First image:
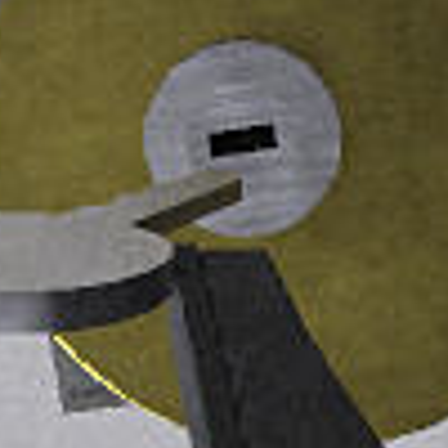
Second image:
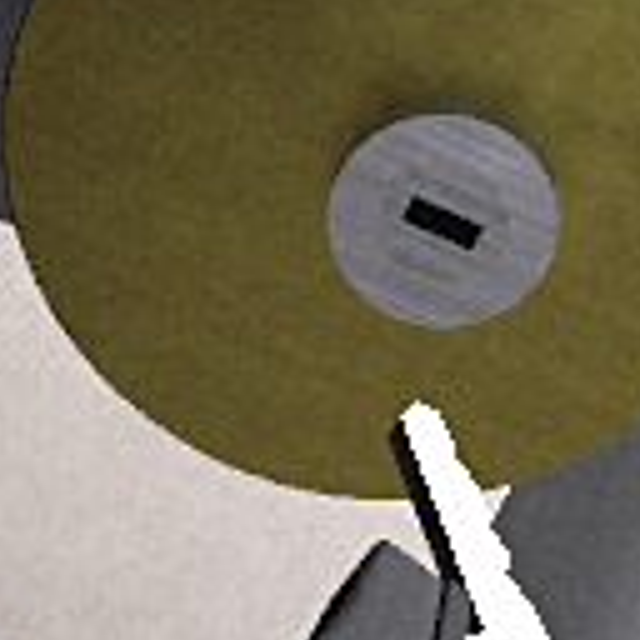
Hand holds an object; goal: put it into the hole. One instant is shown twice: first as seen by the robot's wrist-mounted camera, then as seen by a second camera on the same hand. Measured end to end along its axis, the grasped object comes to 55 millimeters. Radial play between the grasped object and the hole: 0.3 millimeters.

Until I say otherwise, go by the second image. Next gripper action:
Tilt the object's back end 18° to the left and 13° toward the viewer, pivoting on its tip. Twist it 11° anticlockwise, as seen from its back end. Shift the object 1.0 mm to the right and 2.7 mm toward the viewer. Then push it straight in.
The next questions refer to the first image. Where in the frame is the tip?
(221, 180)
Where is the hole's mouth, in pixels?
(242, 140)
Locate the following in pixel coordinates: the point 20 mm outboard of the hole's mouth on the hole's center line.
(234, 176)
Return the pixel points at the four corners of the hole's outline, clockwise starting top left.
(207, 133), (273, 123), (277, 147), (211, 158)
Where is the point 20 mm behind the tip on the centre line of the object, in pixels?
(127, 218)
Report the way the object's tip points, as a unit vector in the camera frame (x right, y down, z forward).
[0.51, -0.11, 0.85]
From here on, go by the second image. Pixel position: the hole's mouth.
(442, 223)
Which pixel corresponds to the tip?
(417, 416)
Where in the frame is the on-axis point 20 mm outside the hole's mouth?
(436, 310)
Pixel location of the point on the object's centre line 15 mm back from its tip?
(466, 537)
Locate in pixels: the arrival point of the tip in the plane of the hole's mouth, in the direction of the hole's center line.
(431, 247)
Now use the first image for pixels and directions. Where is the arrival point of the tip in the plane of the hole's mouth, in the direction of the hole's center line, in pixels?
(237, 116)
